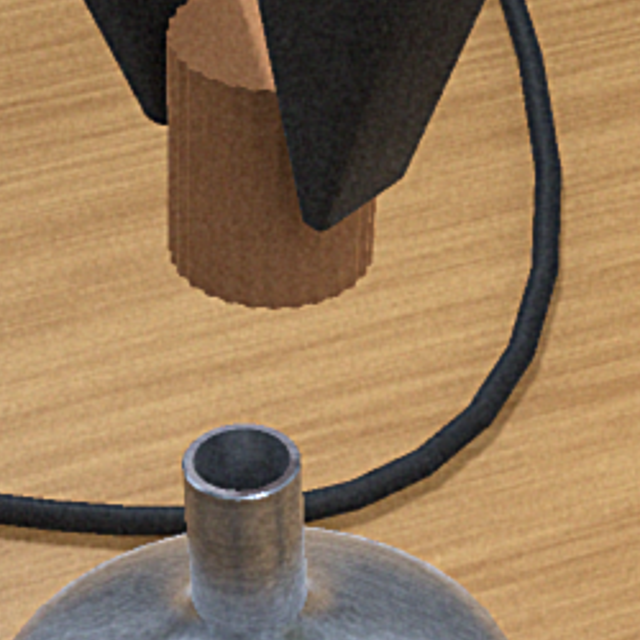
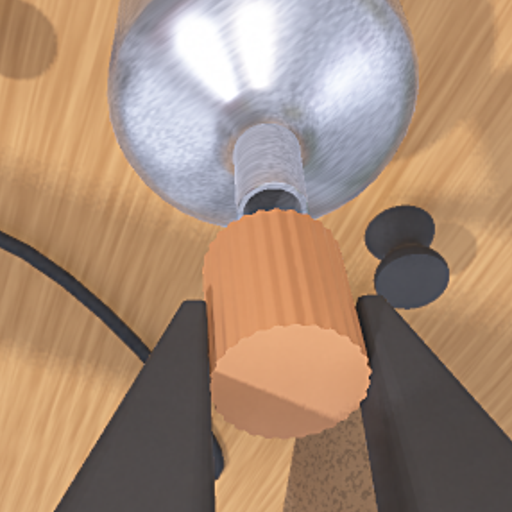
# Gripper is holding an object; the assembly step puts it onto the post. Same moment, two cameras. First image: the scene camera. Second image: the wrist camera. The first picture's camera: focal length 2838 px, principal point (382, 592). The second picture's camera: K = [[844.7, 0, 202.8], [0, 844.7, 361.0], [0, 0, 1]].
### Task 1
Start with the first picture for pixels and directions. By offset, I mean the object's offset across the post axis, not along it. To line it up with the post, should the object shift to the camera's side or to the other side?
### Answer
the camera's side
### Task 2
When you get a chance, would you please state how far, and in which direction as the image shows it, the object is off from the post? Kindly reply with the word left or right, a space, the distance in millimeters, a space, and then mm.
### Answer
right 4 mm
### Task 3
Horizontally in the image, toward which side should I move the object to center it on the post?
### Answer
The left.
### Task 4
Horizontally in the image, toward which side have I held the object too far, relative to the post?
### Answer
The right.
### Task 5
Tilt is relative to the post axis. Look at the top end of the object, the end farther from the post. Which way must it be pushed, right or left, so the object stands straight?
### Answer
Left
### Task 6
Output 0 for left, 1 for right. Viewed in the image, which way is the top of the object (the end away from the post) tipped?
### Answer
1
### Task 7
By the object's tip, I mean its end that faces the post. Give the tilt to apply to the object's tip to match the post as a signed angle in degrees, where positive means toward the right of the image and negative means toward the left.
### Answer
+3°
